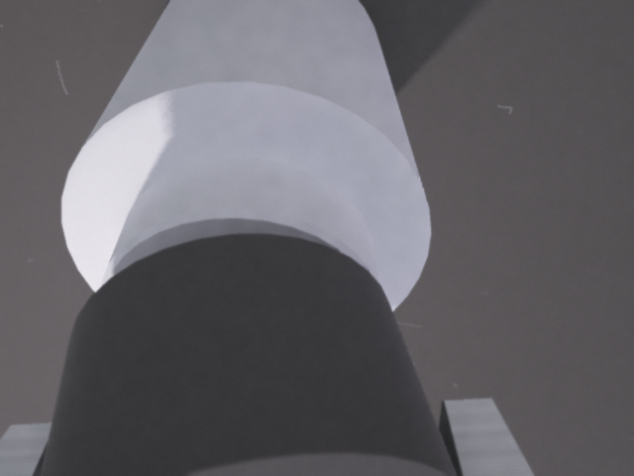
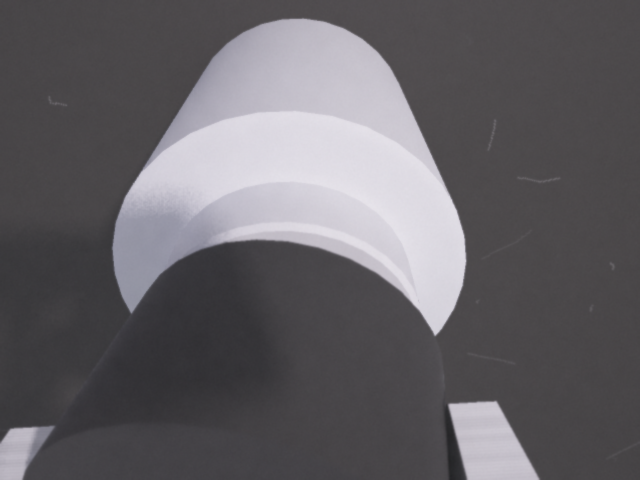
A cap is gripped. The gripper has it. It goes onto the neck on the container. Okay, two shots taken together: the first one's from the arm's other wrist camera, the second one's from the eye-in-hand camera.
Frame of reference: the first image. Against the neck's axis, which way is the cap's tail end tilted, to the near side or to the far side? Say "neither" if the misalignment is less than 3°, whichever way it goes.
neither
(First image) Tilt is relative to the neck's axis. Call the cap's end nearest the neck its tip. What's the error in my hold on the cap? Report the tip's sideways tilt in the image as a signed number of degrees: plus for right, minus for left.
-9.2°
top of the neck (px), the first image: (243, 321)
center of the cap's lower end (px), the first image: (240, 352)
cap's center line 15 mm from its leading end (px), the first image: (248, 439)
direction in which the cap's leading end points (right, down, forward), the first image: [-0.19, -0.65, 0.74]
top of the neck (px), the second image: (287, 341)
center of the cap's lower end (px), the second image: (285, 367)
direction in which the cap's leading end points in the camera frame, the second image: [0.15, -0.55, 0.82]
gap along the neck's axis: 6.2 mm
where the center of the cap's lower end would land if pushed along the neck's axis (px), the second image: (287, 340)
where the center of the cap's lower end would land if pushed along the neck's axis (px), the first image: (243, 322)
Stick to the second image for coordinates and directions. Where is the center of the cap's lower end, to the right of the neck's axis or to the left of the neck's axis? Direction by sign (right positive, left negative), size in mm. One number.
0.0
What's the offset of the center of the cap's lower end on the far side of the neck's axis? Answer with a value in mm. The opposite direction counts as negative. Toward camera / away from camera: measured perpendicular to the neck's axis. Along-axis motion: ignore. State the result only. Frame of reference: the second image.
-0.1
